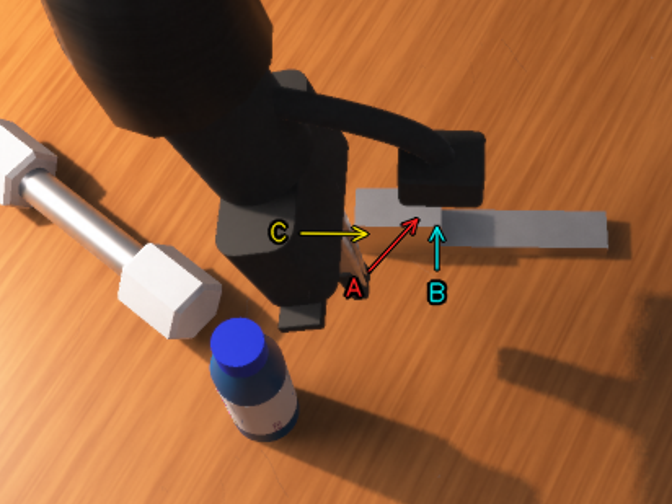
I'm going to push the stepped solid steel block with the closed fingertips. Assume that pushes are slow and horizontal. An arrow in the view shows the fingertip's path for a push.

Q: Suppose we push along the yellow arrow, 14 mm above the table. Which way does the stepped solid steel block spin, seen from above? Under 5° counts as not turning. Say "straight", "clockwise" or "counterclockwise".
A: straight
